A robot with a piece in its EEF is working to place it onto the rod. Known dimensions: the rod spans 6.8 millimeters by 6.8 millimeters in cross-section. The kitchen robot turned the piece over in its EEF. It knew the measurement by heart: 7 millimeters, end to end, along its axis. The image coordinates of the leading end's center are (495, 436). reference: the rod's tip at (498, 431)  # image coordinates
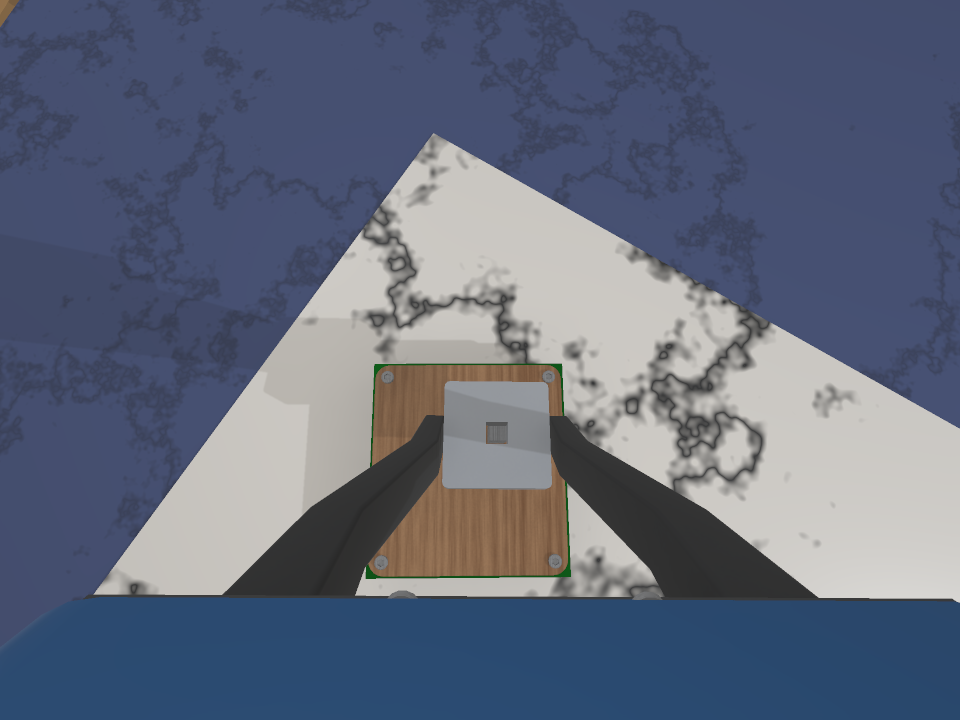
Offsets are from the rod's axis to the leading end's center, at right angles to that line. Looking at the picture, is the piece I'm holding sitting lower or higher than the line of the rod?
lower
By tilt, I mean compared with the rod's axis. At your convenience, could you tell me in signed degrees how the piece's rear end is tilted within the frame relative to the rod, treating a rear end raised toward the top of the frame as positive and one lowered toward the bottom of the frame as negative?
+6°
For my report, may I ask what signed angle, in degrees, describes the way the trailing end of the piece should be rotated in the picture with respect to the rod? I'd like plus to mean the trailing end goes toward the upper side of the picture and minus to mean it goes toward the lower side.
-6°
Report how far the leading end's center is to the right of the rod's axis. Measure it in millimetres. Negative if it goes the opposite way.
-1.2
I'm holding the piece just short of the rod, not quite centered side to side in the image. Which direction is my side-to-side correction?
Rightward.
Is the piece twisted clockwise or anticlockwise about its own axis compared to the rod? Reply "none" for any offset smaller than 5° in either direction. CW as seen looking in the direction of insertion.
none
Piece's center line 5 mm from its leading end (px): (496, 434)
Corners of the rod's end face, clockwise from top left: (489, 422), (507, 422), (507, 440), (489, 440)
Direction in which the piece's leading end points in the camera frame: [-0.02, 0.31, 0.95]
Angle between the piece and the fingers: 28°
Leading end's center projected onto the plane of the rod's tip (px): (495, 437)
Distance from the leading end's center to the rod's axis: 2.5 mm
